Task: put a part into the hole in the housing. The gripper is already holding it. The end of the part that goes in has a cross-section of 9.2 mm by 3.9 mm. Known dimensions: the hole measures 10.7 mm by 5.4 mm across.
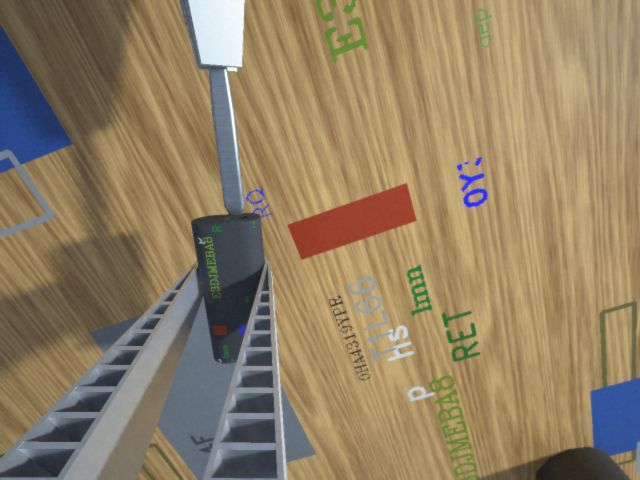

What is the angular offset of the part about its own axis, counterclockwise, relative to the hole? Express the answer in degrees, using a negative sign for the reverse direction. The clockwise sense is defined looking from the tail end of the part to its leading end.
0

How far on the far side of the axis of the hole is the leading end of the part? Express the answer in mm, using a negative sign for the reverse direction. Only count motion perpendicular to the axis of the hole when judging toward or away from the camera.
0.0

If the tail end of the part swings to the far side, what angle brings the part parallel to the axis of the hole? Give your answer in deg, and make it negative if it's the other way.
0

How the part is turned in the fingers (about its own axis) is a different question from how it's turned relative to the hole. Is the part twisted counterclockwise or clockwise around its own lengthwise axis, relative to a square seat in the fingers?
Clockwise

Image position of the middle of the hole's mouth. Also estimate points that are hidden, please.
[236, 217]

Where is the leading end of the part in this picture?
[235, 214]

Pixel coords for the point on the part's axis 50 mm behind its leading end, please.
[221, 95]

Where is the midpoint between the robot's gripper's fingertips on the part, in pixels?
[219, 68]

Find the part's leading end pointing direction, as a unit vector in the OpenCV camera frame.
[0.03, 0.95, 0.31]

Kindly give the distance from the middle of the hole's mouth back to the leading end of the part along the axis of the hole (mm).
1.7 mm

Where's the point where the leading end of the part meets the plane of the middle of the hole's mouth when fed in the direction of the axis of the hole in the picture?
[236, 217]

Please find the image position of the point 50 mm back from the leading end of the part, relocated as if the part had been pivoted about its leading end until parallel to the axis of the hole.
[221, 95]
